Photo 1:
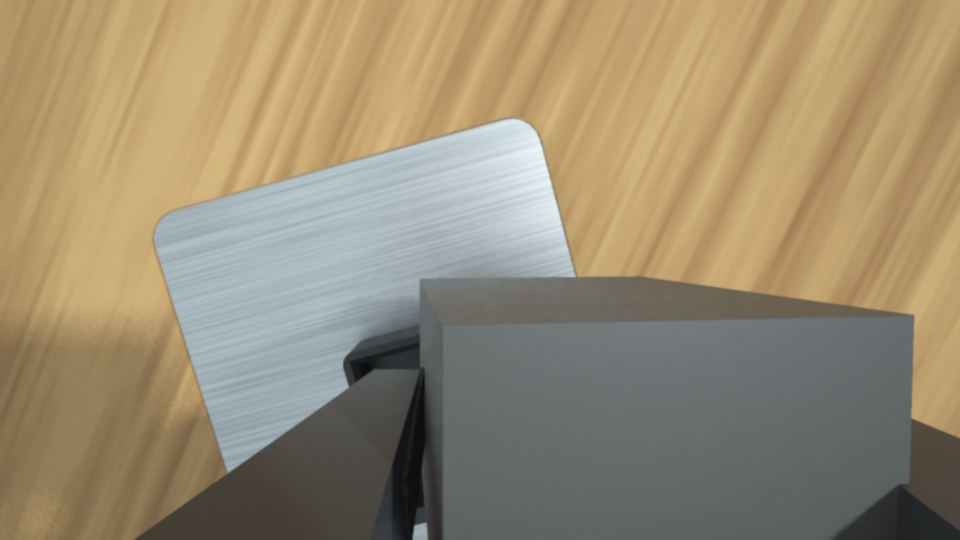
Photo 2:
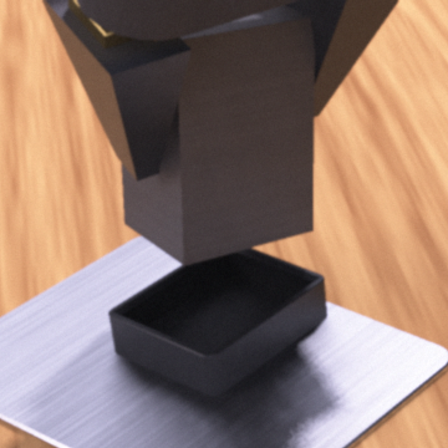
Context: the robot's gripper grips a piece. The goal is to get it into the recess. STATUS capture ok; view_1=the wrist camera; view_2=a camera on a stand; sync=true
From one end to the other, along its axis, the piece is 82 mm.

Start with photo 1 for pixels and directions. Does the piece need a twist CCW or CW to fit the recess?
It needs a 15° twist CCW.
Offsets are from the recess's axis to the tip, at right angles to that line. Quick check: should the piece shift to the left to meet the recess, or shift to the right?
It should shift to the left.
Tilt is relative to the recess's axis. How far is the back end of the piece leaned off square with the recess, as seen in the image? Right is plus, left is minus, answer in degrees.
8°
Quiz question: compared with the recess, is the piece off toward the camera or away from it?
Toward it
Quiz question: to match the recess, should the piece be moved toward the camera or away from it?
Away from it
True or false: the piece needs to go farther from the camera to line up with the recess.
True
